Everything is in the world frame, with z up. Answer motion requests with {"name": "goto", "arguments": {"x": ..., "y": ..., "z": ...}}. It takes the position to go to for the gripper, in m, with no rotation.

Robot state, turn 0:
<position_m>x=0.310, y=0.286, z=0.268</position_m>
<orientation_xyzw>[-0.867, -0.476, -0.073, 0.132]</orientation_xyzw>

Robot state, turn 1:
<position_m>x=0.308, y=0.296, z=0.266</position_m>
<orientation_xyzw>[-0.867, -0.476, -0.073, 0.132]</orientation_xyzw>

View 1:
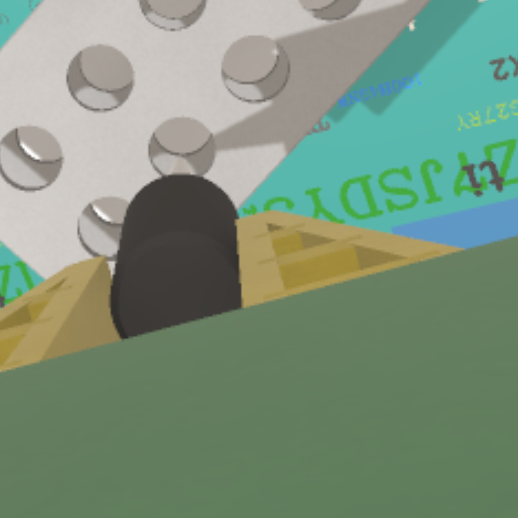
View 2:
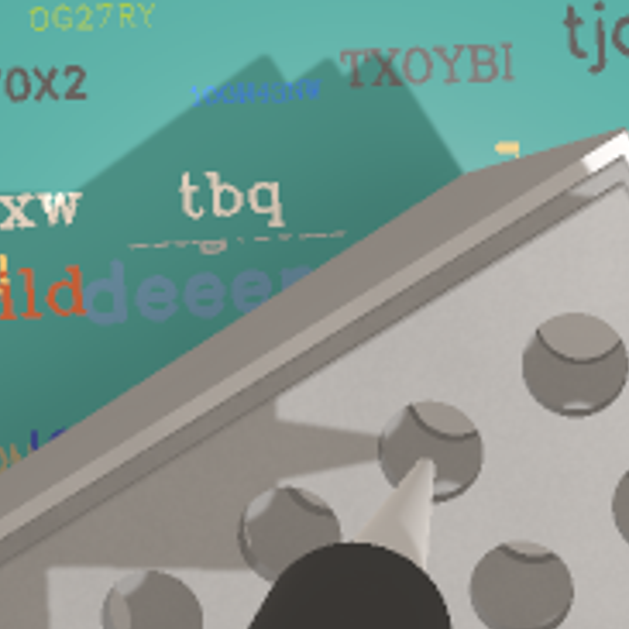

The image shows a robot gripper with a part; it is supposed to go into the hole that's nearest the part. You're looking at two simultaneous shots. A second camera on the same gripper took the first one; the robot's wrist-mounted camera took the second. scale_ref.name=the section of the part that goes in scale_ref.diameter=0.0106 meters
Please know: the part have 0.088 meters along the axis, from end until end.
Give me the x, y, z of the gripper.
x=0.308, y=0.296, z=0.266
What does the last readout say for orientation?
[-0.867, -0.476, -0.073, 0.132]
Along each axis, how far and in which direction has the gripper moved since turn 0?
x=-0.002, y=0.010, z=-0.002
